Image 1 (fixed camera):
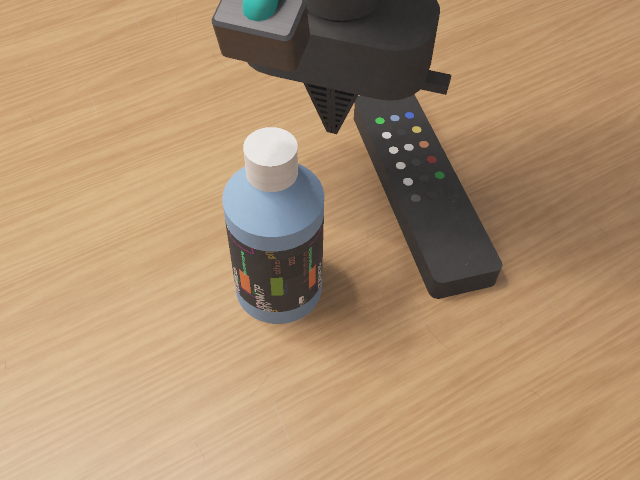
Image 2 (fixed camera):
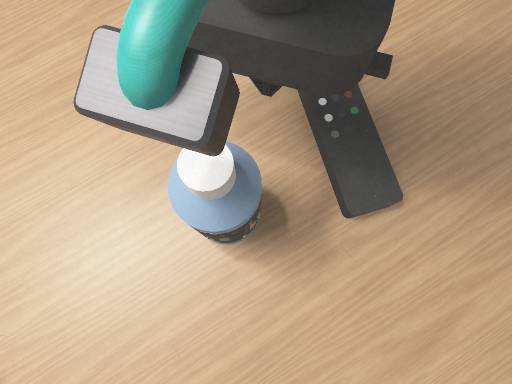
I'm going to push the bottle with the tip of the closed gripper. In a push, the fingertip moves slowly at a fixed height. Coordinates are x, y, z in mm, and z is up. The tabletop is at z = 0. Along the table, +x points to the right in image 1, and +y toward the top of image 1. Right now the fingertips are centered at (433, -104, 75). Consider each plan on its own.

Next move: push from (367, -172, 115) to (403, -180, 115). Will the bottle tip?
Yes.

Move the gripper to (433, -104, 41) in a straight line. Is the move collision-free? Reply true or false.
true

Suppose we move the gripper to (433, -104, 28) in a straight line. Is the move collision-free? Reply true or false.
true

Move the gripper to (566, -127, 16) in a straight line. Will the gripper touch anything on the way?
No.
